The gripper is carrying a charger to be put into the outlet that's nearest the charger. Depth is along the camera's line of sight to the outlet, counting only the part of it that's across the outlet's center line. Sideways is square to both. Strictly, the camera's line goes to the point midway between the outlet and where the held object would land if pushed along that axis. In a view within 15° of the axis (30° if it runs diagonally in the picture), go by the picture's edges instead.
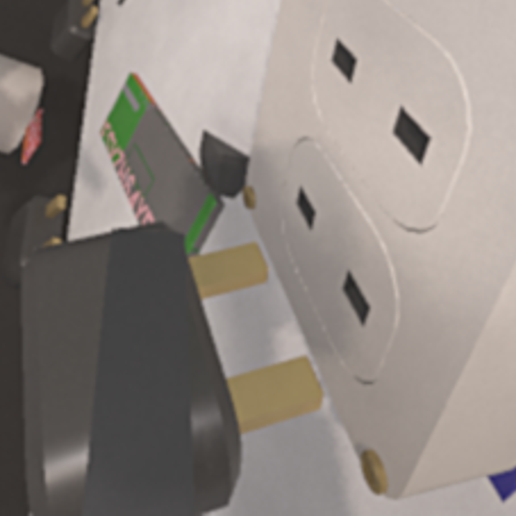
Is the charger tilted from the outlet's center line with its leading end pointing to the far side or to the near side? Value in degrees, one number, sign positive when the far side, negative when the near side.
-5

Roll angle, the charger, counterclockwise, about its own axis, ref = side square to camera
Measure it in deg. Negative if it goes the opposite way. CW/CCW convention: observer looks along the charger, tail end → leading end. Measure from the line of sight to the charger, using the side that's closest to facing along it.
28

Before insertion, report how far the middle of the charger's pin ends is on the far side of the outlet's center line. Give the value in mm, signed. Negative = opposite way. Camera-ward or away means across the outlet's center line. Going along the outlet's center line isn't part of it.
-9

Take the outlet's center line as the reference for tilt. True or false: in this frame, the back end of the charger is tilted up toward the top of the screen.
False

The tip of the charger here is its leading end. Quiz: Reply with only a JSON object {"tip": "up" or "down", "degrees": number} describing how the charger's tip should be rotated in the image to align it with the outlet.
{"tip": "down", "degrees": 5}

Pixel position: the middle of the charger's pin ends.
[286, 315]

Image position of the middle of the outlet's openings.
[328, 249]

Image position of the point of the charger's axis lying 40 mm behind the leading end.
[64, 377]

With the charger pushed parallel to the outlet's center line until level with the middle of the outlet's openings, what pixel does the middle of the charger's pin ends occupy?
[363, 302]

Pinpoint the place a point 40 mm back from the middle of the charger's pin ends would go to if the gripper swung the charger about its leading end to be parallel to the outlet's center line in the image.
[63, 353]
